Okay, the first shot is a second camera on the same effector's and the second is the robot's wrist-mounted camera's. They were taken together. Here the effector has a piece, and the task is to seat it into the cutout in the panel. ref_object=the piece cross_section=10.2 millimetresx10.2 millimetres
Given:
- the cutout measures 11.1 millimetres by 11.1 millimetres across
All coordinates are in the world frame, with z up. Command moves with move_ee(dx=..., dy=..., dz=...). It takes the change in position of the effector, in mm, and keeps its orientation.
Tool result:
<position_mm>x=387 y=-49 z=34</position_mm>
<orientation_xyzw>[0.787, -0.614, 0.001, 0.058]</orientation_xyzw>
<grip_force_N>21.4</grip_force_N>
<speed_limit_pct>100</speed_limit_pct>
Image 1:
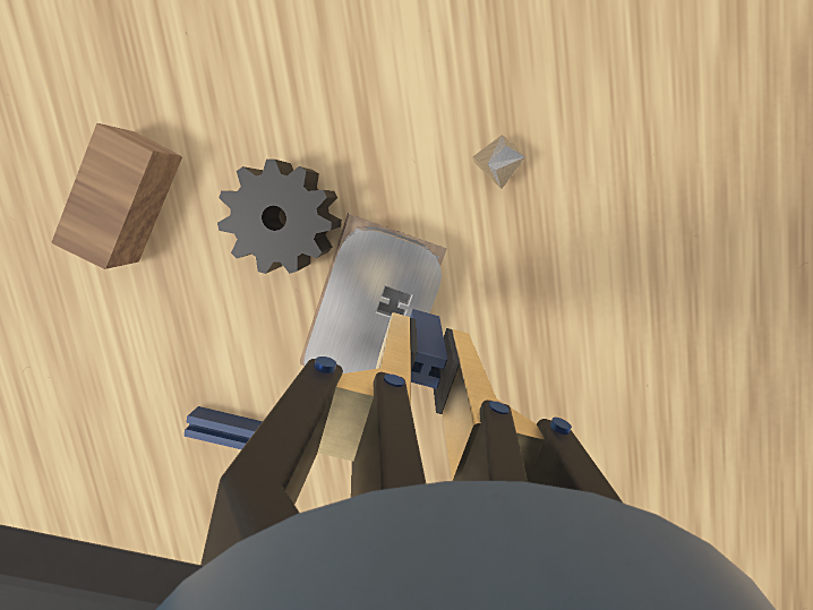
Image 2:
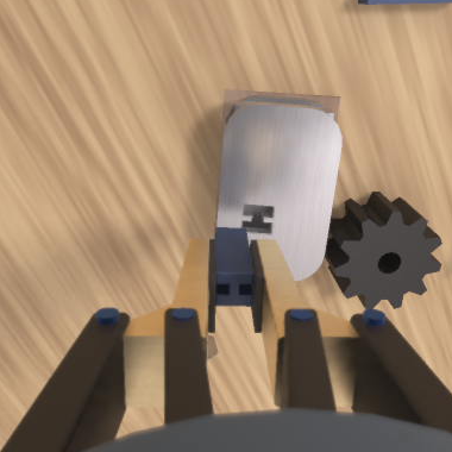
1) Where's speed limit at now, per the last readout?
100%

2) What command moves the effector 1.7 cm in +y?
move_ee(dx=0, dy=17, dz=0)
